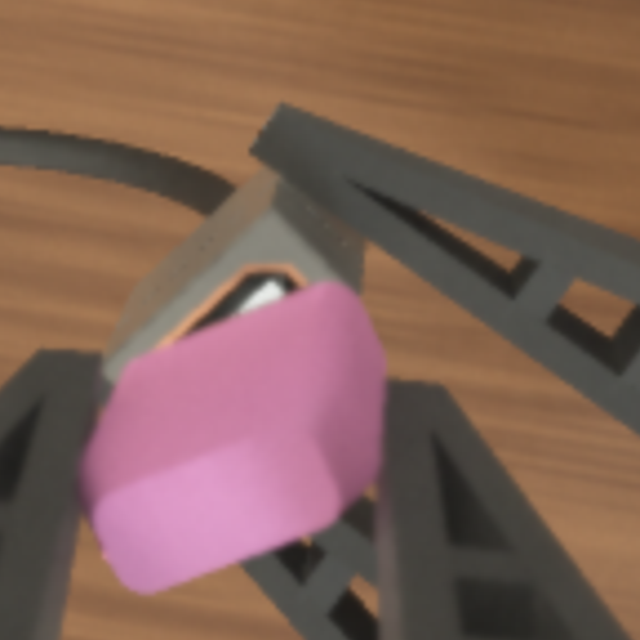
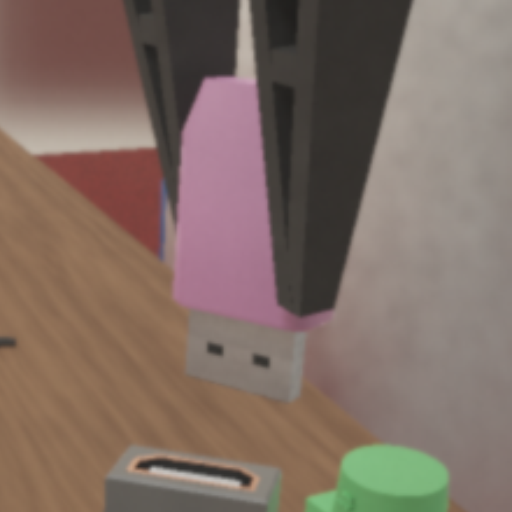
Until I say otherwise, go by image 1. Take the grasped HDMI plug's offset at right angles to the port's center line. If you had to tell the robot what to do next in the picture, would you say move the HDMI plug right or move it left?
I'd say move it left.

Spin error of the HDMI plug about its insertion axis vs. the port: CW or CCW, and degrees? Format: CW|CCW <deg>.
CW 20

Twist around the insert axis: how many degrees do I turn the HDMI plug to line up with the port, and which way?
20°, counterclockwise

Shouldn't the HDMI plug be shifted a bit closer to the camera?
No

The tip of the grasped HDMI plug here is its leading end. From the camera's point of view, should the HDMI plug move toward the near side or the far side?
Toward the far side.
